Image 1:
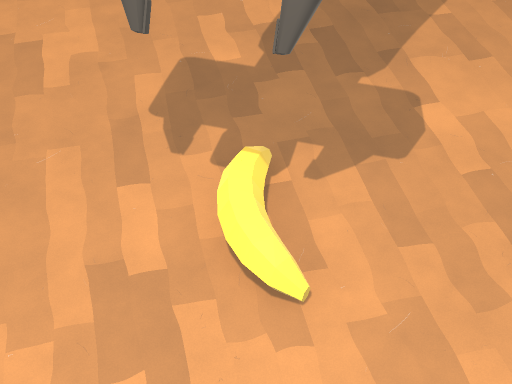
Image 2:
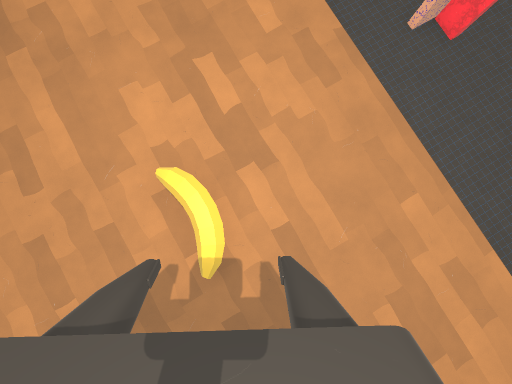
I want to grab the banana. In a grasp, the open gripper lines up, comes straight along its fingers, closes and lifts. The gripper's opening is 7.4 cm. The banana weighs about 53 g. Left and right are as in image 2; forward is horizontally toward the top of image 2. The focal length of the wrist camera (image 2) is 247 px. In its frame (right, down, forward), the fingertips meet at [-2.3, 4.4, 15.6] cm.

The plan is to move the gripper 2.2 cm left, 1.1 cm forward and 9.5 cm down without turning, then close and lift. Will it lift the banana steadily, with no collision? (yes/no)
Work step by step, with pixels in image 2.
Open fingertips: [173, 236] and [246, 235]
Their height above the table: 1.0 cm
Way in: clear.
The fingers overlap it by 1.8 cm from their tips.
Width at the pads: 2.9 cm
Once gripped, the pads press on it about 10° from head-on.
Weight: about 53 g
Center of mass: [197, 214]
The pads can hold that.
Answer: yes

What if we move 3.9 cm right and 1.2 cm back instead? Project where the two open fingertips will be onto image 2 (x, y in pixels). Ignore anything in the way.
[222, 282] and [339, 279]

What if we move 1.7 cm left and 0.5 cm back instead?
[133, 270] and [251, 267]
